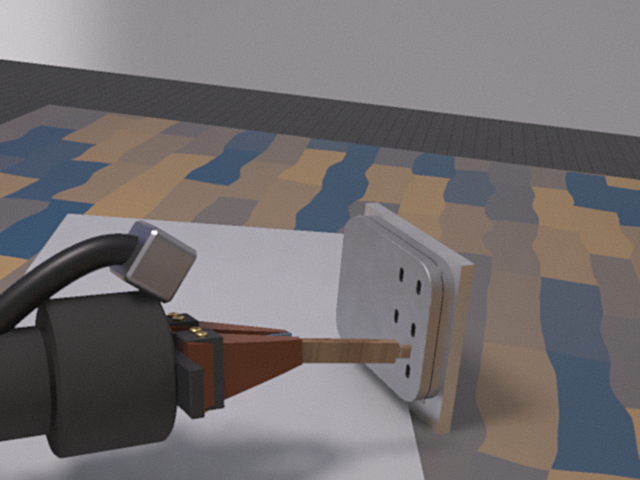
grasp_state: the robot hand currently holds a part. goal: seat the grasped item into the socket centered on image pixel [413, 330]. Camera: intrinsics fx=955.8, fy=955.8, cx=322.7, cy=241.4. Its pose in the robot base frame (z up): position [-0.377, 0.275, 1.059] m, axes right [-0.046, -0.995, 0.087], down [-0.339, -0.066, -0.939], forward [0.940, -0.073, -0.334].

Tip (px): (409, 351)
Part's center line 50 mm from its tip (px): (314, 350)
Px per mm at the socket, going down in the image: 1.9
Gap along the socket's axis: 18 mm
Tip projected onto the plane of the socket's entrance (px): (439, 347)

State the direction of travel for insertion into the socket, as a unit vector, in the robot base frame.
[0.39, -0.92, 0.00]

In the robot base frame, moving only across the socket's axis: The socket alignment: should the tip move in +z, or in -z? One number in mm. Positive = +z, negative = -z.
-2

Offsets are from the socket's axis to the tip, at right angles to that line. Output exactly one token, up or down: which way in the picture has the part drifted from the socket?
down

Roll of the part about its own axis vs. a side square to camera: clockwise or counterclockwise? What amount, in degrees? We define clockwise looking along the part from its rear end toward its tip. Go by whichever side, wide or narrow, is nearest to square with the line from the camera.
Can't tell exactly from this view: probably between 29° clockwise and 2° counterclockwise. A closer look or another angle would help.

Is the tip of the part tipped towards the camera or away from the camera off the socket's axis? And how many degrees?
Towards, 5°

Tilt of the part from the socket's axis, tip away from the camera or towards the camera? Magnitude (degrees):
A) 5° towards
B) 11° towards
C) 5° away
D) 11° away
A

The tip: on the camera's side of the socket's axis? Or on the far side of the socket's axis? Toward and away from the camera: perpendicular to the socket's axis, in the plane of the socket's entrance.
Camera's side

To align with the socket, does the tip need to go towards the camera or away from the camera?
Away

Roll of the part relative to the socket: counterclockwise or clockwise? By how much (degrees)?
Hard to tell from this view: probably between 15° clockwise and 16° counterclockwise. I'd look again from closer, or from another side.

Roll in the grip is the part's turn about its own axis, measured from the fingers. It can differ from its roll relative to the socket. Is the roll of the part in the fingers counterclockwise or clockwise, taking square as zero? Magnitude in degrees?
Hard to tell from this view: somewhere between 15° clockwise and 17° counterclockwise. I'd look again from closer, or from another side.

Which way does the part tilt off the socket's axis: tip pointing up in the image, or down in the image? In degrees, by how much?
Down, 8°

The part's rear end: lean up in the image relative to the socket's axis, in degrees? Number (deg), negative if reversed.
8

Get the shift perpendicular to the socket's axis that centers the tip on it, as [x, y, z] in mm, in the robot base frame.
[23.4, 9.9, -2.1]

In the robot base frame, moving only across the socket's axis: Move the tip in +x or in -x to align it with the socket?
+x
